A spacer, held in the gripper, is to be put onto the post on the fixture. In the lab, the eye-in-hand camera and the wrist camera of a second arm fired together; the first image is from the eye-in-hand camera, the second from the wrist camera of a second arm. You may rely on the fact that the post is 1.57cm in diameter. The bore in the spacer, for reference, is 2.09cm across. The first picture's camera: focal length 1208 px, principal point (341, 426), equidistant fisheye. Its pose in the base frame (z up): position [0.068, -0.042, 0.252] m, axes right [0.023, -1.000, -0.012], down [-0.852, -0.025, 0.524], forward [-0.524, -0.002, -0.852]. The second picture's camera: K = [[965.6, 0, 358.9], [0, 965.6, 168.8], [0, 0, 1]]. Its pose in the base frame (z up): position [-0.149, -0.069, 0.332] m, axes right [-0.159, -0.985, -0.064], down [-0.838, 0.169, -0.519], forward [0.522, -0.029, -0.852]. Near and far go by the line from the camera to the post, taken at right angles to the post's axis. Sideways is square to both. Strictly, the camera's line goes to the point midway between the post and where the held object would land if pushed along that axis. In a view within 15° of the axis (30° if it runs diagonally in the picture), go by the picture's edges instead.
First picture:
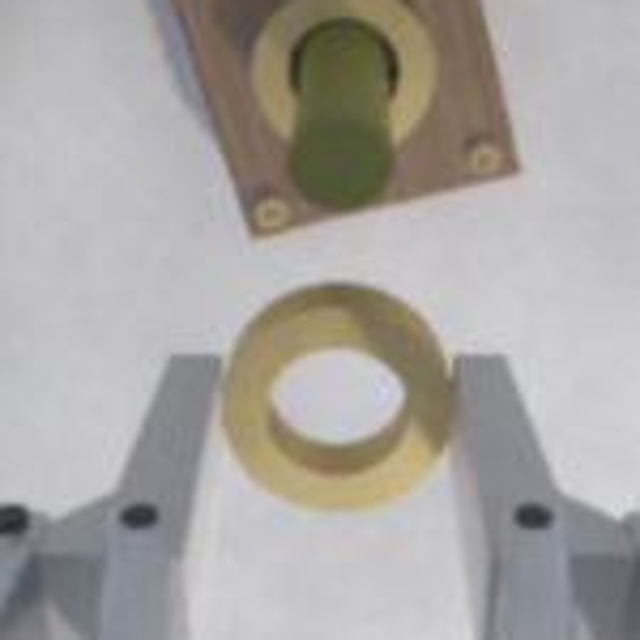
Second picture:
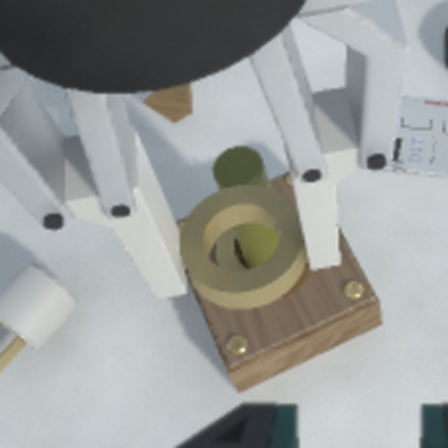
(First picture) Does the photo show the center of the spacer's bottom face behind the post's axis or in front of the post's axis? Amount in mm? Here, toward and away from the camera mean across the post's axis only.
Behind, 33.2 mm
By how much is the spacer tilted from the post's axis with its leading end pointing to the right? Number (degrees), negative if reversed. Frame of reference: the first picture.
-0.6
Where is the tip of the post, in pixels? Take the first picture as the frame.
(340, 165)
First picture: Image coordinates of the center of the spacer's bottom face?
(337, 383)
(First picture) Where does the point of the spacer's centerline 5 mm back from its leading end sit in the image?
(337, 399)
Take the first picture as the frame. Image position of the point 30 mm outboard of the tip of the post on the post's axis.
(337, 245)
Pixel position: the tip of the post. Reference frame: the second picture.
(237, 165)
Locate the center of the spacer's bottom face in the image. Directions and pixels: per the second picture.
(246, 254)
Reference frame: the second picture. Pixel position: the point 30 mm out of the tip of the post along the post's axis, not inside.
(219, 109)
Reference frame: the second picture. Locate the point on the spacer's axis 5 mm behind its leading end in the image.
(244, 245)
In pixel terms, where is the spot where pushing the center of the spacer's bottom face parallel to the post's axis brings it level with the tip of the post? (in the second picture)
(250, 263)
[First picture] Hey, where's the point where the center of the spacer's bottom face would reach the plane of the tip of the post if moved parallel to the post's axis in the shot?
(338, 366)
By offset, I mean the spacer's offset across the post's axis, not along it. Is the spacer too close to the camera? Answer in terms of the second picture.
Yes.
